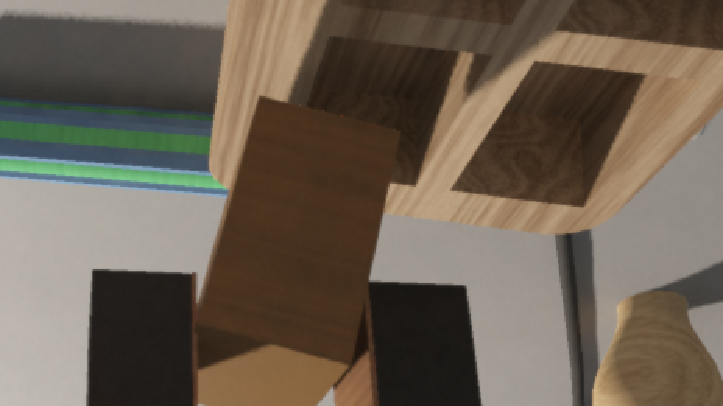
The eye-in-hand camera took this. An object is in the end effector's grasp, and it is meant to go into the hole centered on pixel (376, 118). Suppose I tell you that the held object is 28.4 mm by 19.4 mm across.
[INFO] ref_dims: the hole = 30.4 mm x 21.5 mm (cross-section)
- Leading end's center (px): (303, 170)
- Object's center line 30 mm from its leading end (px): (259, 351)
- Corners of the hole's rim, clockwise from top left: (329, 35), (492, 55), (415, 186), (283, 169)
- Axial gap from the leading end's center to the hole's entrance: 8.4 mm
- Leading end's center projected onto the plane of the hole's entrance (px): (307, 124)
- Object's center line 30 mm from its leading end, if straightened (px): (287, 354)
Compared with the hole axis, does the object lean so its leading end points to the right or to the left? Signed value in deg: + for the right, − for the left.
+8
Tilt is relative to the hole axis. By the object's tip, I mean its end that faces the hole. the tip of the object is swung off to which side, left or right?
right
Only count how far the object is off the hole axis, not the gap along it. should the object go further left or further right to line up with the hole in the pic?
further right
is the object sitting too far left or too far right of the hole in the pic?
too far left
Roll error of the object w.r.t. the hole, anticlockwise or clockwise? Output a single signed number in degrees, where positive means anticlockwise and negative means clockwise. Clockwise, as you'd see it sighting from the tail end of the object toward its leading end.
-2
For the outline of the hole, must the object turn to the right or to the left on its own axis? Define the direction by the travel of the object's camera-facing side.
Left
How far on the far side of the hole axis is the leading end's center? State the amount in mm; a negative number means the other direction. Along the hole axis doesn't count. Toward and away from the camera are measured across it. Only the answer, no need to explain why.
+1.2
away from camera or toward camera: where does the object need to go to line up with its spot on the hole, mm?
toward camera, 1.2 mm
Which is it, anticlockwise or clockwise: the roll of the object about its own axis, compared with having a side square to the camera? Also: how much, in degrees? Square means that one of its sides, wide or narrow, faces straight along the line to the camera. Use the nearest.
Clockwise, 6°
